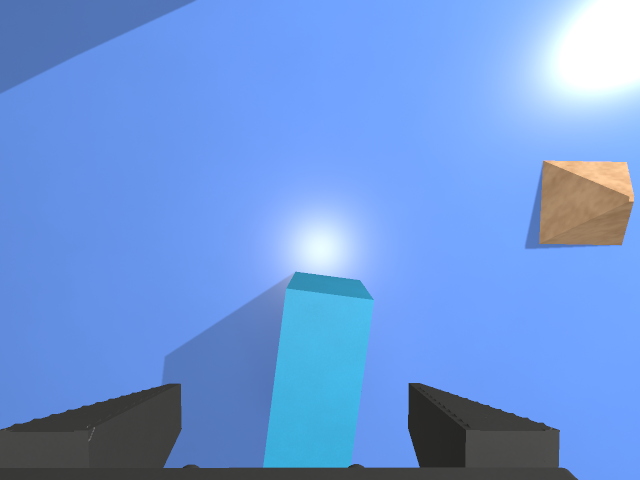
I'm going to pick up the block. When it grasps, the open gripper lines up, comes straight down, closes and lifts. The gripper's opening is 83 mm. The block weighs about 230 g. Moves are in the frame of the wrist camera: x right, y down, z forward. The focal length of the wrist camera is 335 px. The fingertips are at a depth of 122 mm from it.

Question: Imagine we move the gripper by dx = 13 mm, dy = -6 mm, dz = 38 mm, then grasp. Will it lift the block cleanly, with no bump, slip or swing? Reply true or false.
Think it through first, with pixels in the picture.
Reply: Open fingertips: [241, 354] and [415, 354]
Their height above the table: 66 mm
Way in: clear.
Between the pads: nothing. They close 6 mm short of it.
Answer: false
